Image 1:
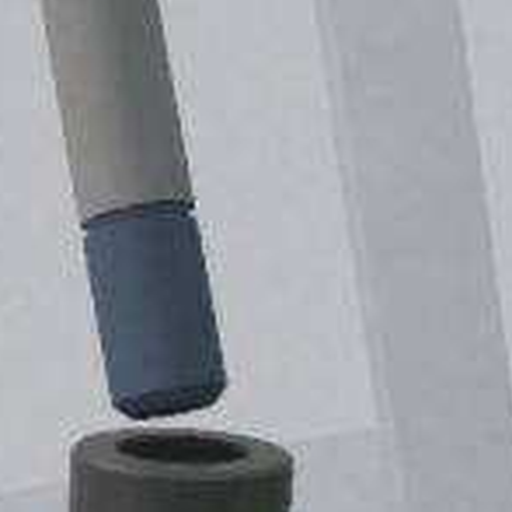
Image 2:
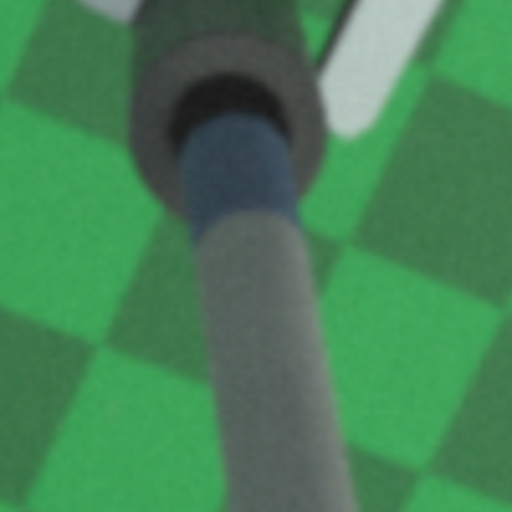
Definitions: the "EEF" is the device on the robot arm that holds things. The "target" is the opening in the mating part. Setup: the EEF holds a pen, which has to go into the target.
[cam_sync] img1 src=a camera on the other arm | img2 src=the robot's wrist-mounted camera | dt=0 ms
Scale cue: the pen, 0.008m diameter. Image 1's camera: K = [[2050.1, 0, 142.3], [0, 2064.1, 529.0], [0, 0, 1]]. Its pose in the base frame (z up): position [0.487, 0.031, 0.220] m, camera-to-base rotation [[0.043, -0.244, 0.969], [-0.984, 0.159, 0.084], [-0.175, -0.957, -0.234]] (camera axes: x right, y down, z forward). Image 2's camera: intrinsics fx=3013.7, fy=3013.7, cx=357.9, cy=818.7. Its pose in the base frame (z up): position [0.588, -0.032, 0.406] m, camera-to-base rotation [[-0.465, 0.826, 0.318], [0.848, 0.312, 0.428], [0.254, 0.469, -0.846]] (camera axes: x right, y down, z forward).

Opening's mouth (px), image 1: (182, 448)
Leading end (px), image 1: (172, 410)
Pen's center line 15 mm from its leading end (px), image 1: (133, 191)
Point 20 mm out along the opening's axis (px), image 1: (199, 142)
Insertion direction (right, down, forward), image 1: [-0.05, 0.97, 0.25]
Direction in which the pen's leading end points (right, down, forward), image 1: [0.18, 0.98, -0.07]
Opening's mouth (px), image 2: (228, 132)
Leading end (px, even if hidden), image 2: (233, 155)
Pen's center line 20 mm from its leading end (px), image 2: (259, 316)
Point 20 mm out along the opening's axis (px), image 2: (234, 185)
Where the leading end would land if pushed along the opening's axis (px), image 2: (232, 149)
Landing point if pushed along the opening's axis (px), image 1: (170, 445)
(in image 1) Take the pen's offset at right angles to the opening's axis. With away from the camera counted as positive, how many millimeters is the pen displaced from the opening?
1.0 mm
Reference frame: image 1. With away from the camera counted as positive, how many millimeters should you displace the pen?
-1.0 mm
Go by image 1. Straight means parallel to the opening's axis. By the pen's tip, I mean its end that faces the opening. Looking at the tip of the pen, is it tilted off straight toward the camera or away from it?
Toward
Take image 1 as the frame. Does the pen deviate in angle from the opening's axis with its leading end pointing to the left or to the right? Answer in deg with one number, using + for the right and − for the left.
13
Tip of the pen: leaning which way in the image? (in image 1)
Right
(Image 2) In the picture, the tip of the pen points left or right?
left
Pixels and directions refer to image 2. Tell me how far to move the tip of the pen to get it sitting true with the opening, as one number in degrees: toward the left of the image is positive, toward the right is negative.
-4°
